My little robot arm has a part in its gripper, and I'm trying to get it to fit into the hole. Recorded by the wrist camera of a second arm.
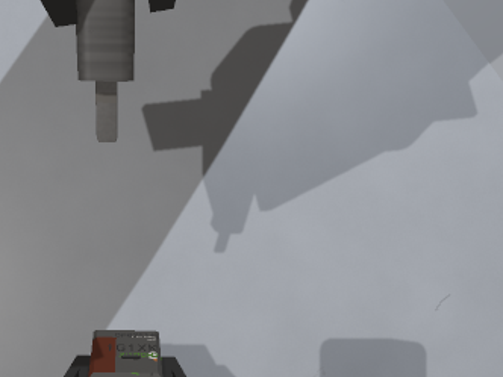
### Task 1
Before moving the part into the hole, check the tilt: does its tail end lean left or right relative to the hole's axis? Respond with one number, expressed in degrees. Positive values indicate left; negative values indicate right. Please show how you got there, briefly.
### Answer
Tip at [107, 142]
20 mm back along its center line: [105, 43]
If it were straight, that would be at [106, 44]
The difference has a component of 0.5 px left
At about 4.63 px/mm, that's 0.5 / 4.63 = 0.1 mm
Its tail end leans asin(0.1 / 20) = 0° that way
=> 0

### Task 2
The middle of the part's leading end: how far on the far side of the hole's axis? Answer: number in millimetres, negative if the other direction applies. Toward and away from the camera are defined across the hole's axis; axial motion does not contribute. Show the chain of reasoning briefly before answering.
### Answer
Tip at [107, 142], hole at [130, 357]
Gap along the axis ≈ 62.8 mm
Pushed straight in, it lands at [109, 354]
Its miss has a component of 2.8 px away from the camera
Scale that way ≈ 1.89 px/mm
Offset = 2.8 / 1.89 = 1.5 mm
=> +1.5

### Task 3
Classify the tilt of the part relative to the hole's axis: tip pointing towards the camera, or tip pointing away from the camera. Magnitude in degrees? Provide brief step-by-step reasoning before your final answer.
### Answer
If it were straight, the part would be seen about 77° from end-on
It's seen about 79° from end-on
Its tail end leans 79 - 77 = 2° away from the camera, so its tip points towards the camera
=> 2° towards

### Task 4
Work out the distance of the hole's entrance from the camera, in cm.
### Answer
15.3 cm

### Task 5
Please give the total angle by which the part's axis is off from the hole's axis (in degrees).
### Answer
2
